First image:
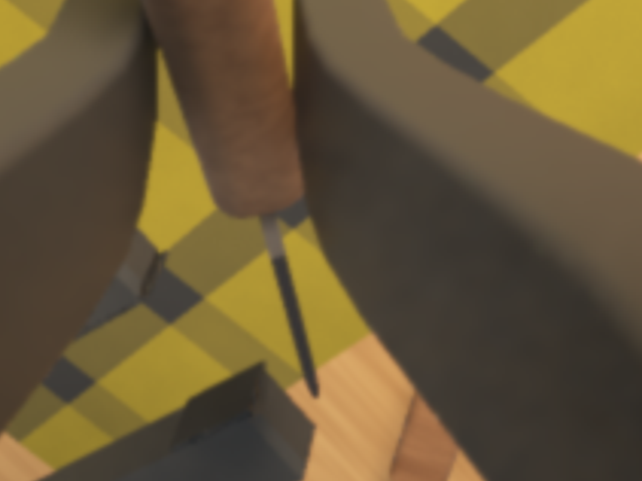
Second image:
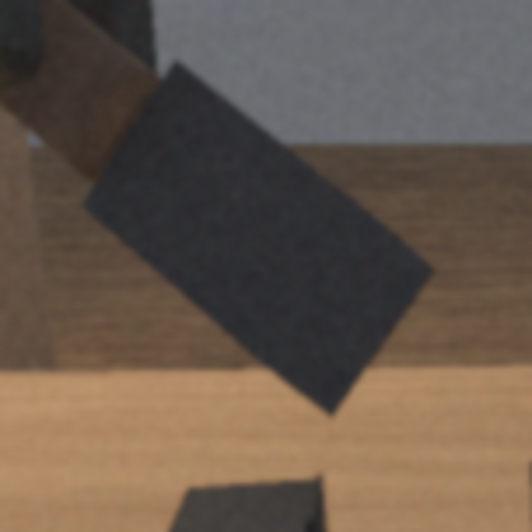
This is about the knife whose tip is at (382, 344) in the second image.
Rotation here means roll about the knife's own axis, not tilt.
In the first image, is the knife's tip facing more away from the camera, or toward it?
Away
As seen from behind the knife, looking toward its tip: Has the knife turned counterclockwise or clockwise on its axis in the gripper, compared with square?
Counterclockwise
